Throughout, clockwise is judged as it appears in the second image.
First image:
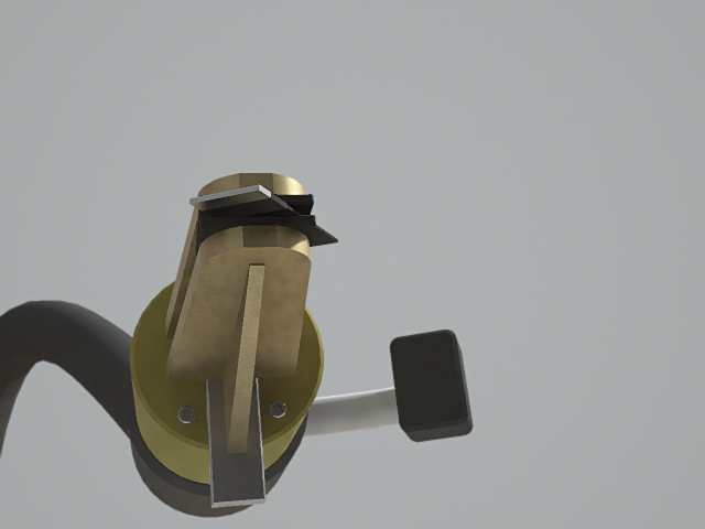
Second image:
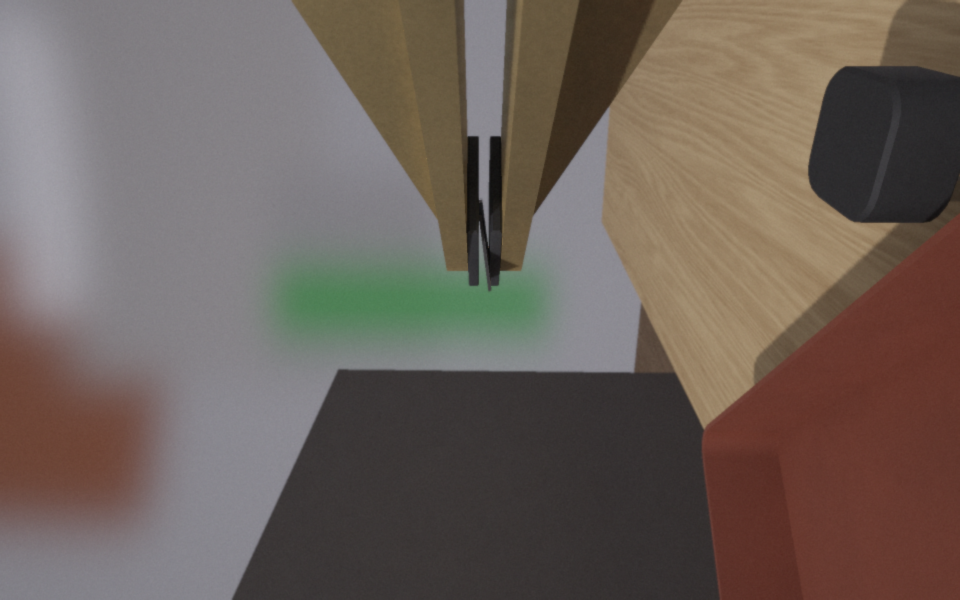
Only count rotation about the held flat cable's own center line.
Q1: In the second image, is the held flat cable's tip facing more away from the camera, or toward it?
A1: away
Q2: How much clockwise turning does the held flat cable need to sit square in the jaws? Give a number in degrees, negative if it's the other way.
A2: +7
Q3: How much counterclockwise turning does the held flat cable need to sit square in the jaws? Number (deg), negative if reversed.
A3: -7
